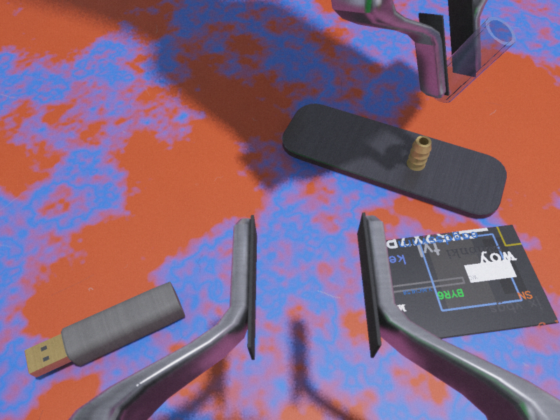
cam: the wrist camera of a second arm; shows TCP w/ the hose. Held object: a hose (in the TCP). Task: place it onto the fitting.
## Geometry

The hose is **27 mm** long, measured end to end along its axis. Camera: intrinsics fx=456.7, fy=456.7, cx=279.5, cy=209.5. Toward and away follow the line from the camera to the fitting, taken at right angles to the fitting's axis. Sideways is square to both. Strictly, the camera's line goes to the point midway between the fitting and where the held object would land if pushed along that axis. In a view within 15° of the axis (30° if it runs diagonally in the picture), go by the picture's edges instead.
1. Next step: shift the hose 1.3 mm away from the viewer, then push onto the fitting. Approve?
No. Swing the hose's tail end 22° to the left, pivoting on its leading end. Then make that move, and slide it straight on.
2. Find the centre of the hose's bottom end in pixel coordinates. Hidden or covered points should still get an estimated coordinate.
[439, 90]
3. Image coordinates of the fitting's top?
[423, 141]
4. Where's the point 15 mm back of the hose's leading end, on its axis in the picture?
[471, 59]
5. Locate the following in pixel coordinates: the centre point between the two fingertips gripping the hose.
[451, 83]
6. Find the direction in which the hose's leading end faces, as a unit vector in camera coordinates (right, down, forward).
[-0.33, 0.39, 0.86]
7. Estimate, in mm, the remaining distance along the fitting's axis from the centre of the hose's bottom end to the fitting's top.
26.0 mm
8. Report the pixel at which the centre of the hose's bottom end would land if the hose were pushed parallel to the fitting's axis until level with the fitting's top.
[421, 143]
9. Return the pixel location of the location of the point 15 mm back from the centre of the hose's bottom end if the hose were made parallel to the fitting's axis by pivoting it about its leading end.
[453, 52]
